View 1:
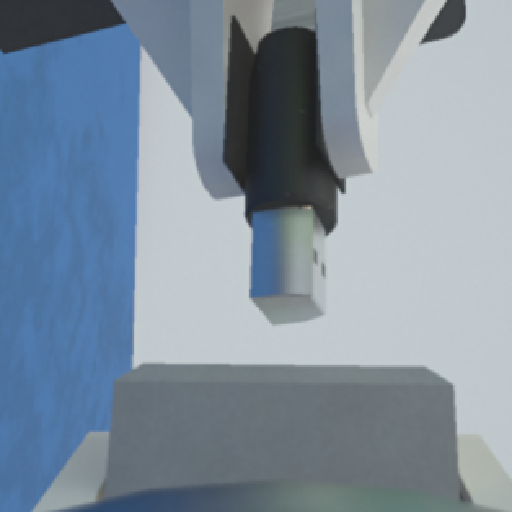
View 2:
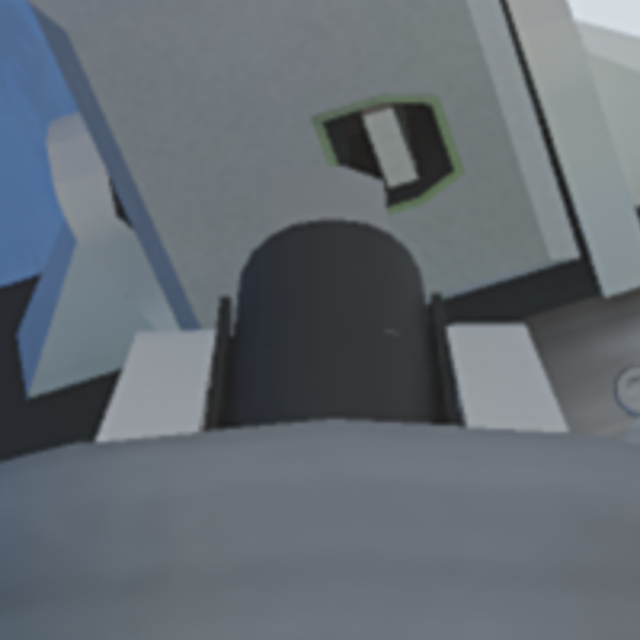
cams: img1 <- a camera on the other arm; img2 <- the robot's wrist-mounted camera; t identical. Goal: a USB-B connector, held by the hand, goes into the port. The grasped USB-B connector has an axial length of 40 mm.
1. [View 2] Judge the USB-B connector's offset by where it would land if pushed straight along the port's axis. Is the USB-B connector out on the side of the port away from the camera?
No

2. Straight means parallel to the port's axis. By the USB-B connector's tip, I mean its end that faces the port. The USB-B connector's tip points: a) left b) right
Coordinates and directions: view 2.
b

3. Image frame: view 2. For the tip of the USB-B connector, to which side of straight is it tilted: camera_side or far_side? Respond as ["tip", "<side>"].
["tip", "far_side"]

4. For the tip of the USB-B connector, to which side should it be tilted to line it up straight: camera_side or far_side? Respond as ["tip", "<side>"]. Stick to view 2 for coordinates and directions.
["tip", "camera_side"]

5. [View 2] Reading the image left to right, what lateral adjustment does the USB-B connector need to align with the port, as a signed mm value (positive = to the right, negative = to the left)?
+5.0 mm

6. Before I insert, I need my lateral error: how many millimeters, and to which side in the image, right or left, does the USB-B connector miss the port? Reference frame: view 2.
5.0 mm, left

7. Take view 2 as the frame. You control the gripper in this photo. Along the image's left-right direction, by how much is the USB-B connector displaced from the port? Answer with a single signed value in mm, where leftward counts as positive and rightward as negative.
+5.0 mm

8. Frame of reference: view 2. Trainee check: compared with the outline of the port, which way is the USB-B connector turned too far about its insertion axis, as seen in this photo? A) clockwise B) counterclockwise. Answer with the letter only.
A

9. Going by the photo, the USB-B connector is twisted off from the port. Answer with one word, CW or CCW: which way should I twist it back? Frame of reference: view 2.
CCW

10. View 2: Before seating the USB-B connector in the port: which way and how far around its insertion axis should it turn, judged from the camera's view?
counterclockwise 18°
